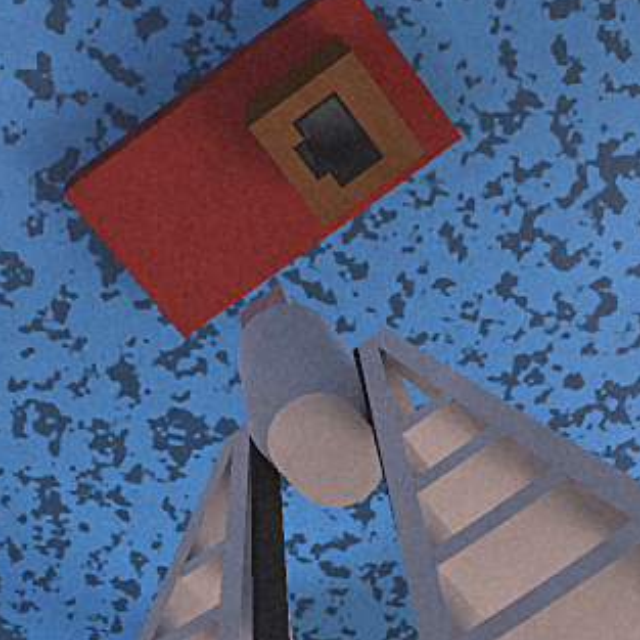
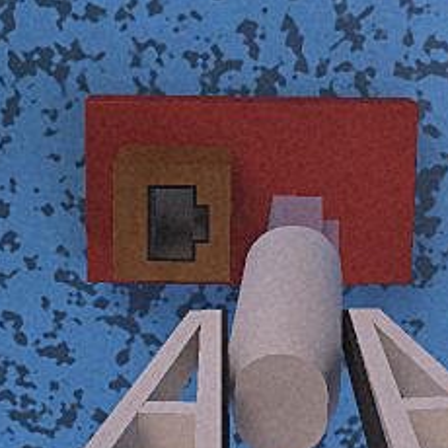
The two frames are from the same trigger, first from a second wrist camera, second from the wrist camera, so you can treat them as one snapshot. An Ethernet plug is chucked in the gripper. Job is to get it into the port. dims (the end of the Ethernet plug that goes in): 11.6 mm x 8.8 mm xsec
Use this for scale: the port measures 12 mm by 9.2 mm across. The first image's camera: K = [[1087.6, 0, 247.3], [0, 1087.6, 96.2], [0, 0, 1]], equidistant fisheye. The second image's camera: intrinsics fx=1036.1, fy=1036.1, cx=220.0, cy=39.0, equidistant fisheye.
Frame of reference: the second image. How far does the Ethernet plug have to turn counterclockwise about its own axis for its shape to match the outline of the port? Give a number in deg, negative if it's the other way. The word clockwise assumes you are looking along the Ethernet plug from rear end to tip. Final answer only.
-1
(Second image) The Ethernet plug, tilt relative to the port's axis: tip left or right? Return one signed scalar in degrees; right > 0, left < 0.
6
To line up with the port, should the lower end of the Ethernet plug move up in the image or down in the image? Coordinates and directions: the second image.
down
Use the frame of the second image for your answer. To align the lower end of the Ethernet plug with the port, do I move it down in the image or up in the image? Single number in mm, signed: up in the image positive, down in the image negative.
-7.1
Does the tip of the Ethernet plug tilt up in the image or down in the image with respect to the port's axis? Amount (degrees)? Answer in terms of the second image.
7° up
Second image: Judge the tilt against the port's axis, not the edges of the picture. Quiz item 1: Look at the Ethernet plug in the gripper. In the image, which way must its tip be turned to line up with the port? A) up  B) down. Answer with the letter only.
B
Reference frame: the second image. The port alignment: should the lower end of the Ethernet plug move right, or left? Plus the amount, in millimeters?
18.6 mm left
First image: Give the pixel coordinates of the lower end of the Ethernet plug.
(286, 330)
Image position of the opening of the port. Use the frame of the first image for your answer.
(338, 140)
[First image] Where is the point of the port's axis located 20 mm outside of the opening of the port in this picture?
(356, 175)
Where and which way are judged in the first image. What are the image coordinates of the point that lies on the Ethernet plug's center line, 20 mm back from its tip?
(301, 375)
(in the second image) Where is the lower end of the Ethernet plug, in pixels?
(297, 235)
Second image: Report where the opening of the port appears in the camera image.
(171, 223)
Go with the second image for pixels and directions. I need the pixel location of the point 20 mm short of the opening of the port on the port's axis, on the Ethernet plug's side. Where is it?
(165, 257)
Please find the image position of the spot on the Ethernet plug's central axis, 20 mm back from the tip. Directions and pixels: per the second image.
(291, 300)
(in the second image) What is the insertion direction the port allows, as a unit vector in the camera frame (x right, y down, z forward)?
[0.00, -0.08, 1.00]
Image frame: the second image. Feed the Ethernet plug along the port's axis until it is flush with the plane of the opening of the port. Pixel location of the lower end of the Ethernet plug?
(282, 182)
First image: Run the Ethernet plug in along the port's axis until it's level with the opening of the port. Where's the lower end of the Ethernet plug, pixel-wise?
(270, 244)
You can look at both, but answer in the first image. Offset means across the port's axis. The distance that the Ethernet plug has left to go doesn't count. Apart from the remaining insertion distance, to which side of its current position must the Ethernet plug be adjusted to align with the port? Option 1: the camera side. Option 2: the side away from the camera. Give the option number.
1
